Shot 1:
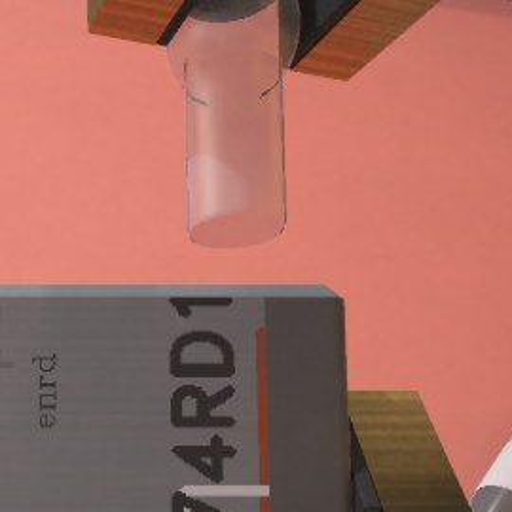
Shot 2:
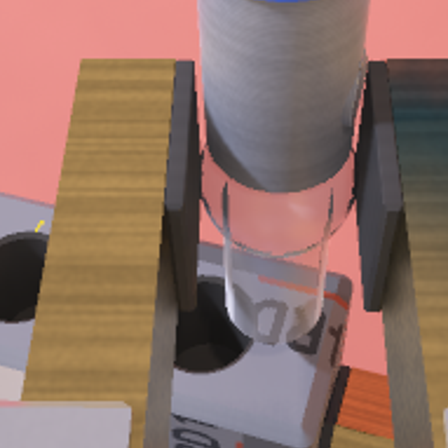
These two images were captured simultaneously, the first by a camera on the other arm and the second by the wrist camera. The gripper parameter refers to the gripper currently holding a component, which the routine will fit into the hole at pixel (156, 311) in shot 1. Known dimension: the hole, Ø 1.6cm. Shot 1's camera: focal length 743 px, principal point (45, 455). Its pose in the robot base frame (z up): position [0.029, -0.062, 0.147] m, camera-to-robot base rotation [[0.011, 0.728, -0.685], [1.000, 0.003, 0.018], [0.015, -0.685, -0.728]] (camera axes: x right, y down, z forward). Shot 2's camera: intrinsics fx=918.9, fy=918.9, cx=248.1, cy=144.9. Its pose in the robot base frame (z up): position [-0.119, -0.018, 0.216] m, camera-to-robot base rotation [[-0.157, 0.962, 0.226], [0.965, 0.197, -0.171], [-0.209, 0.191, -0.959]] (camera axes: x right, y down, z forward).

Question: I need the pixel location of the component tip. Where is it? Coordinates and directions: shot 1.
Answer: (236, 231)

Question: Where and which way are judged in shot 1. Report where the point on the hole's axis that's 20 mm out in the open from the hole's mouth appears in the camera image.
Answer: (155, 176)

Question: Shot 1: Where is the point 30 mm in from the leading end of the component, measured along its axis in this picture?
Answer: (231, 34)

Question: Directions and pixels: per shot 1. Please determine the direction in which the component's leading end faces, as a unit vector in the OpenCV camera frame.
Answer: [0.00, 1.00, -0.09]

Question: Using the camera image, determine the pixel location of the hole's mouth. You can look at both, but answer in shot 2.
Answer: (202, 322)

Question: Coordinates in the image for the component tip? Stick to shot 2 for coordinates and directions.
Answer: (274, 302)

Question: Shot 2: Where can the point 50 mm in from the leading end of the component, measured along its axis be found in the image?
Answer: (281, 58)

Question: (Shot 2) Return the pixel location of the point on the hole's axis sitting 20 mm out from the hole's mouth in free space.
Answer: (196, 253)

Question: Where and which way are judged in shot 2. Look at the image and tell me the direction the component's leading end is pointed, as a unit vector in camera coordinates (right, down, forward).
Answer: [0.01, 0.64, 0.77]

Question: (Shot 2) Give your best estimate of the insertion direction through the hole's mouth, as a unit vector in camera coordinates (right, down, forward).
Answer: [0.01, 0.64, 0.77]

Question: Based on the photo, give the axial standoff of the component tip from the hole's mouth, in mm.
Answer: 12 mm

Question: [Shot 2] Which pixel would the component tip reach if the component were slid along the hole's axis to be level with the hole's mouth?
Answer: (273, 340)

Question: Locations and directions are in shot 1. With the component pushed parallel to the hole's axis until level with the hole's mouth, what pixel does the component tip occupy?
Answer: (237, 311)

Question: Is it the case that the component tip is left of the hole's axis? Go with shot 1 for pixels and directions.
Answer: no

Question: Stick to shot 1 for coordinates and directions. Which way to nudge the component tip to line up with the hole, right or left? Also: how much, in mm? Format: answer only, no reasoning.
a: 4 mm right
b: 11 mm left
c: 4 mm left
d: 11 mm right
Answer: b

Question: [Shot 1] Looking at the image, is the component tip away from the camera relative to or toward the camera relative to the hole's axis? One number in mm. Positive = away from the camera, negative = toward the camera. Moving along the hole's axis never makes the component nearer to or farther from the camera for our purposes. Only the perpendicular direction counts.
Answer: 2

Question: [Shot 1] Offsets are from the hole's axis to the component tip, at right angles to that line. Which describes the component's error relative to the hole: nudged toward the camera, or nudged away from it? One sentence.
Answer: It's nudged away from the camera.
